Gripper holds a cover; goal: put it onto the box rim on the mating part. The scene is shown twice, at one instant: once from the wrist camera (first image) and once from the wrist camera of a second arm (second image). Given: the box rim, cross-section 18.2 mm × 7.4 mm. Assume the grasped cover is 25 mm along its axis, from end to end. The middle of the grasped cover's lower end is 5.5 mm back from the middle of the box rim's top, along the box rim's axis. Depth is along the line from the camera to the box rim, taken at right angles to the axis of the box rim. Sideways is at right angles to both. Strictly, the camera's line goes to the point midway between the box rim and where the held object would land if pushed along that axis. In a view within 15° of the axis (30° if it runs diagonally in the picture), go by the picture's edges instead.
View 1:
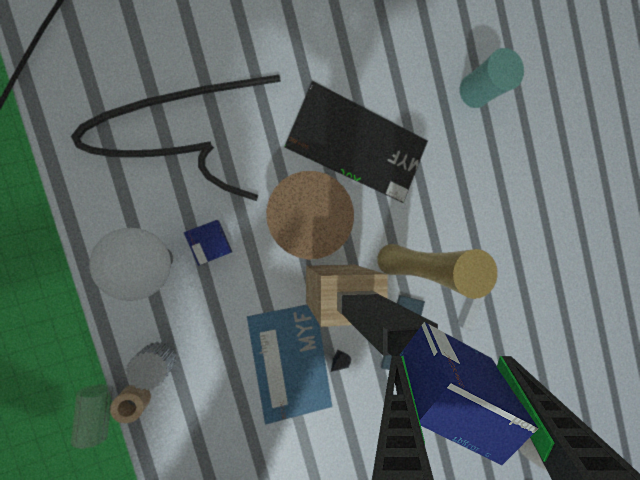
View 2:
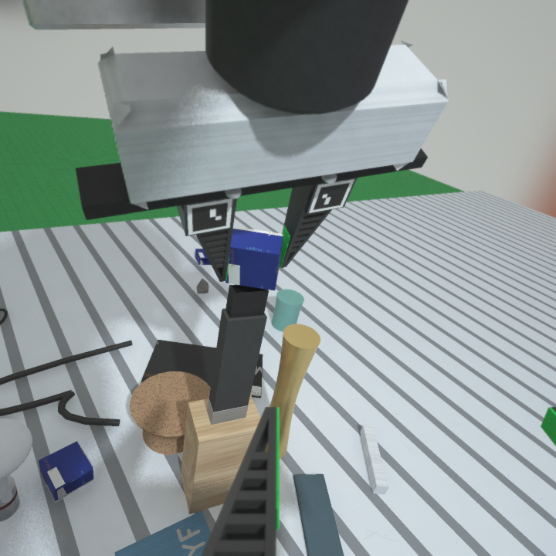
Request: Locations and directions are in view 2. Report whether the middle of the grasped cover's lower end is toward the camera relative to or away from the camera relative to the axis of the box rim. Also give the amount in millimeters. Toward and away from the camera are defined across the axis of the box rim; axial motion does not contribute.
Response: 1.8 mm away
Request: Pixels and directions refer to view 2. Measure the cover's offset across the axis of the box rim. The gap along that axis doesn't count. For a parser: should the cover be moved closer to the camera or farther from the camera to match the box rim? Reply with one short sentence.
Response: It should be moved closer to the camera.
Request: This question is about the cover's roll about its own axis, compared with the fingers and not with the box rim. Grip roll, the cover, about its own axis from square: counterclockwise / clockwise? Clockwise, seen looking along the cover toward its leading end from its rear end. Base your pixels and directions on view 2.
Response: Clockwise
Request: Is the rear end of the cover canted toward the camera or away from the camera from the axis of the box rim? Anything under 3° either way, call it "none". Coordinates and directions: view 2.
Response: Toward
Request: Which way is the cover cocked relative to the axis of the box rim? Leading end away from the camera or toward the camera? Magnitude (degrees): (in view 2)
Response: 21° away
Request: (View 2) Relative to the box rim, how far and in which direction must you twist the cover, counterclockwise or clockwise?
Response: Twist it 28° counterclockwise.
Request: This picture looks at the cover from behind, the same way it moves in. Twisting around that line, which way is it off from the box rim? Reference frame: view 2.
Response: Clockwise.
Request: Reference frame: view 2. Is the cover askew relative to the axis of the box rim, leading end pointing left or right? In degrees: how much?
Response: 5° right
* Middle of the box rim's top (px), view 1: [431, 354]
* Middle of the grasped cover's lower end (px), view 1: [445, 355]
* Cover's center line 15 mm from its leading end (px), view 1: [462, 392]
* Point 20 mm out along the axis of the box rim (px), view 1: [470, 381]
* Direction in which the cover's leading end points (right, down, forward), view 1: [0.03, -0.31, 0.95]
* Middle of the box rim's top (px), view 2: [249, 288]
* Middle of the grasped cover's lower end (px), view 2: [252, 276]
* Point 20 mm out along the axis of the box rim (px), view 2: [255, 252]
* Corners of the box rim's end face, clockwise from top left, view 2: [229, 285], [263, 283], [268, 291], [233, 293]
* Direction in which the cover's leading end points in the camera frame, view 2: [-0.08, 0.63, 0.77]
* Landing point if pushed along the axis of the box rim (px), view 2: [250, 286]
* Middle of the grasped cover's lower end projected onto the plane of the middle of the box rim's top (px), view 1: [435, 349]
